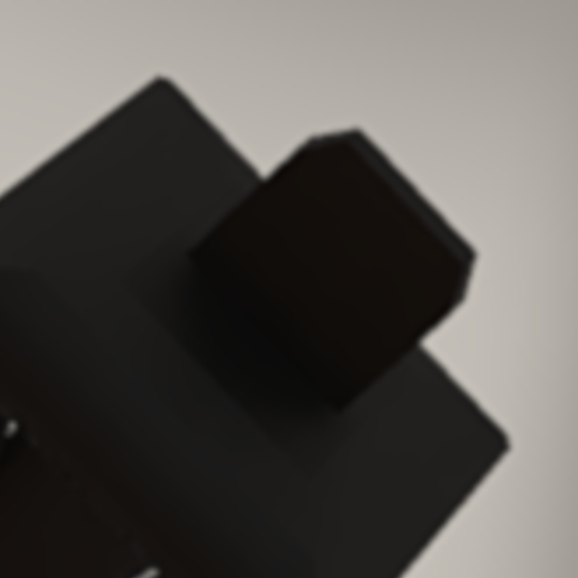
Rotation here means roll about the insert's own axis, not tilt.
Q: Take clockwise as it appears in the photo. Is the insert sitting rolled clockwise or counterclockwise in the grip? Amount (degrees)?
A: 19° clockwise
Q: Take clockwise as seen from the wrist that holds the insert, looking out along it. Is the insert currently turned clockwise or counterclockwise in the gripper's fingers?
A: counterclockwise
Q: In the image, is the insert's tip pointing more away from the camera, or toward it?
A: toward
